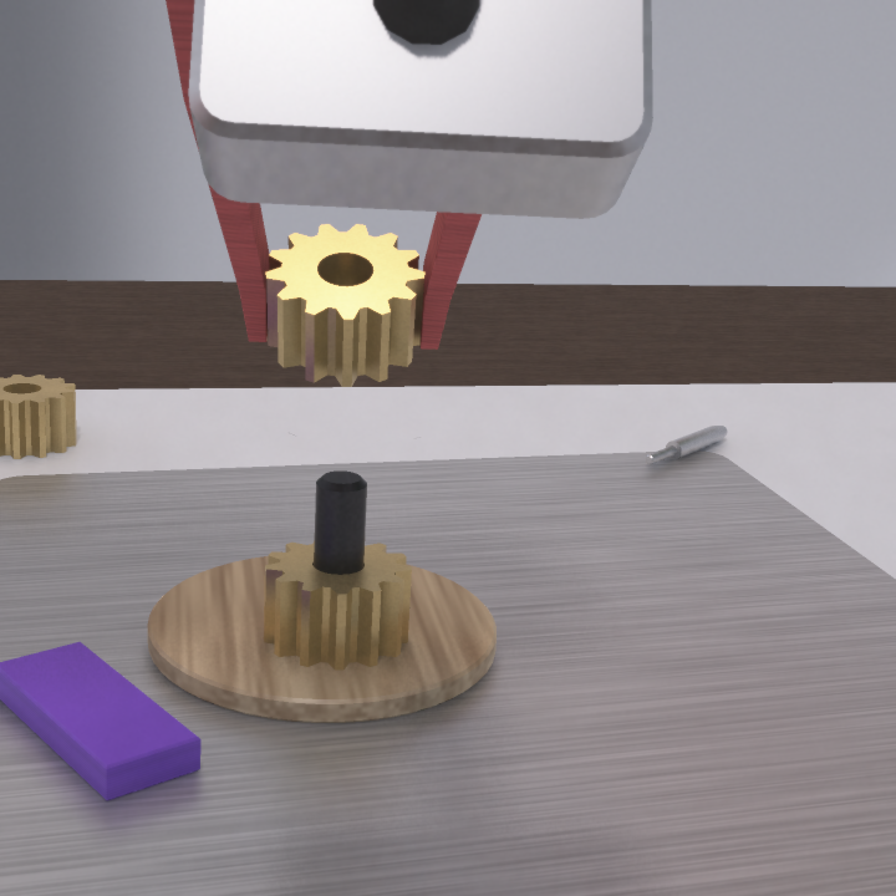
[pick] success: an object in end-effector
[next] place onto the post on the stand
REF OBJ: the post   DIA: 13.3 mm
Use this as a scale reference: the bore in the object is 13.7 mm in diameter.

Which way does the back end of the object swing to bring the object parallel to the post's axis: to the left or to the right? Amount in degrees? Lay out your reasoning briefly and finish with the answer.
Leading end at (343, 336)
20 mm back along its center line: (345, 272)
If it were straight, that would be at (346, 258)
The difference has a component of 0.9 px to the left
At about 4.08 px/mm, that's 0.9 / 4.08 = 0.2 mm
Its back end leans asin(0.2 / 20) = 1° that way, so its leading end points to the right
So: right, 1 degree
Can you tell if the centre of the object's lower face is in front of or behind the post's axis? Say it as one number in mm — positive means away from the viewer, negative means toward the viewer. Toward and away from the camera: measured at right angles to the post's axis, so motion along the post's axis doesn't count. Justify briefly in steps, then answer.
Leading end at (343, 336), post at (341, 477)
Gap along the axis ≈ 36.5 mm
Pushed straight on, it lands at (339, 472)
Its miss has a component of 4.4 px away from the viewer
Scale that way ≈ 1.28 px/mm
Offset = 4.4 / 1.28 = 3.4 mm
So: 3.4
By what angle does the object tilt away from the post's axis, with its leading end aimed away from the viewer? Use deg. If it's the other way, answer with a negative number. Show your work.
If it were straight, the object would be seen about 76° from end-on
It's seen about 51° from end-on
Its back end leans 76 - 51 = 25° toward the viewer, so its leading end points away from the viewer
So: 25
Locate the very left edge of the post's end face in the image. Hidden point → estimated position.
(322, 476)
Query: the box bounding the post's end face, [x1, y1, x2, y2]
[322, 470, 361, 483]
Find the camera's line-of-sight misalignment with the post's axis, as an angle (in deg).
70 degrees
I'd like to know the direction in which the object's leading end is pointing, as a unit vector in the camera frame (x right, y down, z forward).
[-0.07, 0.72, 0.69]
